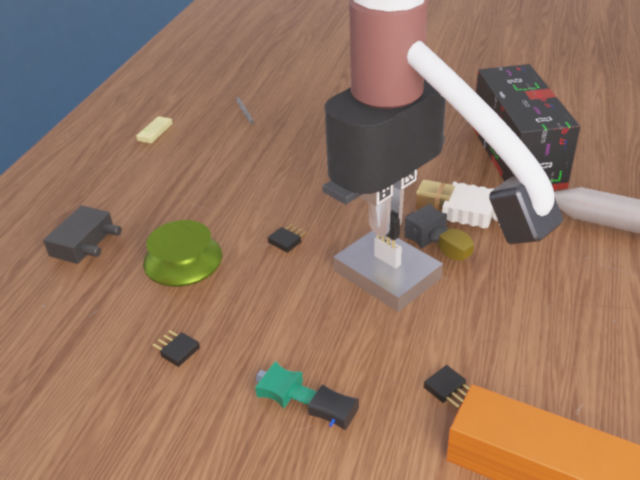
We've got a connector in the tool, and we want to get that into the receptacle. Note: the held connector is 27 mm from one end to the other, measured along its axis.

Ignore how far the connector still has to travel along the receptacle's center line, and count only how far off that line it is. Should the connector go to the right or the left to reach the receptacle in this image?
The right
